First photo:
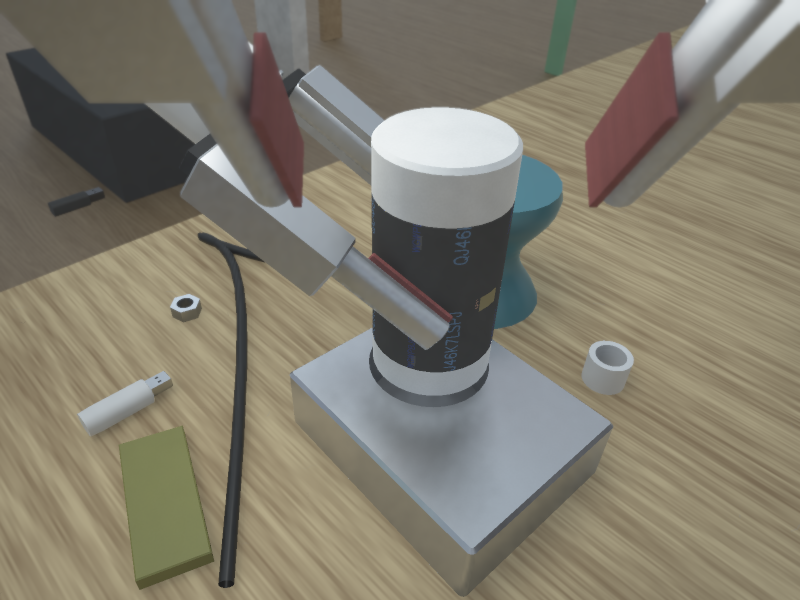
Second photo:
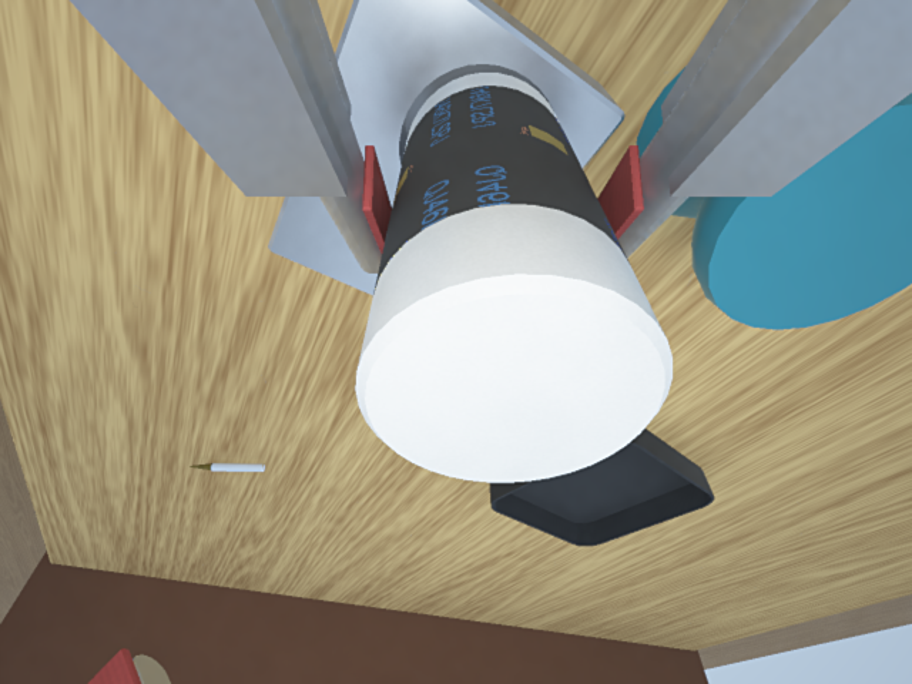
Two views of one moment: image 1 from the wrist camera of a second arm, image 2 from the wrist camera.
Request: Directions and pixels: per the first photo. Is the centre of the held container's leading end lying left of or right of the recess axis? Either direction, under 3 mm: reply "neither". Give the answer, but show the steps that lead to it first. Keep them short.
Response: Leading end at [430, 354], recess at [428, 361]
Gap along the axis ≈ 3.0 mm
Pushed straight in, it lands at [430, 359]
Its miss has a component of 0.9 px right
Scale that way ≈ 1.96 px/mm
Offset = 0.9 / 1.96 = 0.5 mm
Answer: neither

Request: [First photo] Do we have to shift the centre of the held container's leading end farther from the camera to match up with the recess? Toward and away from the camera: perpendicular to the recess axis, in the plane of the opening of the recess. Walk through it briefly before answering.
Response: The first photo: leading end at [430, 354], recess at [428, 361]
The second photo: leading end at [483, 159], recess at [479, 155]
Let g be the gap along the axis, d the offset away from the first photo's camera, and s the offset to the right in the first photo
s ≈ 0.4 mm
In the first photo it looks 3.3 mm out along the axis: 0.71 g + 0.7 d = 3.3
In the second photo it looks 1.6 mm across the axis (right is positive): 1.0 d + 0.05 s = 1.6
Solving: g = 3.1 mm, d = 1.6 mm
Answer: No
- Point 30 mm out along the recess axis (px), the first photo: [433, 316]
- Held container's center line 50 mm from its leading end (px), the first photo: [436, 276]
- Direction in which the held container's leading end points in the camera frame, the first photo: [-0.02, 0.77, 0.63]
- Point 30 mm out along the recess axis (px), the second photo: [483, 191]
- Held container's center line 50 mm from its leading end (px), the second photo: [491, 225]
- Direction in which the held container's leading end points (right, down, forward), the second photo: [0.00, -0.69, 0.72]
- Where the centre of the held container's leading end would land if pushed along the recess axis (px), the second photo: [483, 156]
